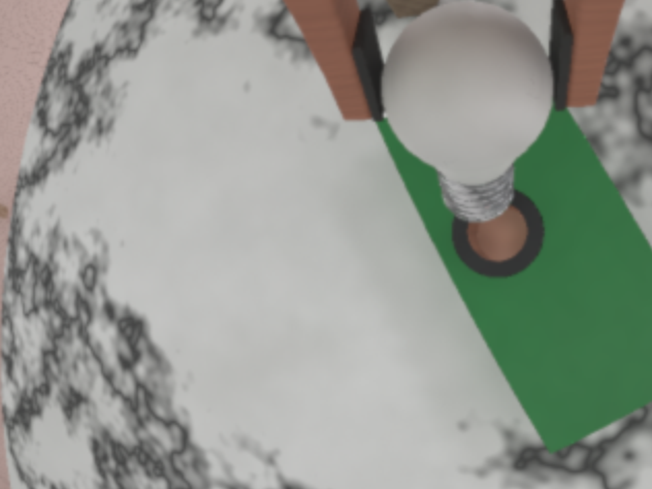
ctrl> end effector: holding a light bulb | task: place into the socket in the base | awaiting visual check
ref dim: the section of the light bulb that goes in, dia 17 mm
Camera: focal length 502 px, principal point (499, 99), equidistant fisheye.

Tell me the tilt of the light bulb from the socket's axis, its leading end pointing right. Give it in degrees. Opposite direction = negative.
-5
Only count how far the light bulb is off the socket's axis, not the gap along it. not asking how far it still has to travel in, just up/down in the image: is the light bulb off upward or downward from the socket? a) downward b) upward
b
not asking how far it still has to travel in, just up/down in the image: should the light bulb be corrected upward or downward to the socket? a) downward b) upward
a
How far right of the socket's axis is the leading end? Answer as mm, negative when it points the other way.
-0.6
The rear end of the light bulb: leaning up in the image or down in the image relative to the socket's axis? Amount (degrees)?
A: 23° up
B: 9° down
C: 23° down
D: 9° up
A
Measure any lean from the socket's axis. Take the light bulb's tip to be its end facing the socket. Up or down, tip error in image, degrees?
Down 23°
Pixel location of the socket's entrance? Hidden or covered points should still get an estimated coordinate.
(497, 231)
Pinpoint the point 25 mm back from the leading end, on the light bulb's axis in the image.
(471, 125)
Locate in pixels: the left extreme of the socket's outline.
(467, 231)
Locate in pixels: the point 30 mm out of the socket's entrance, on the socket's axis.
(481, 222)
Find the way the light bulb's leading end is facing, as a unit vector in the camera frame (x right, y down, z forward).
[0.02, 0.67, 0.74]
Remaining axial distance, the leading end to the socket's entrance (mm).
Unclear from nearly end-on: about 28 to 44 mm. A look from the side would settle it.
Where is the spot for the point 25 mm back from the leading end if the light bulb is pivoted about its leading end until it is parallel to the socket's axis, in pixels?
(456, 173)
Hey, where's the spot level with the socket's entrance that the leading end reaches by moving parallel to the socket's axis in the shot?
(495, 207)
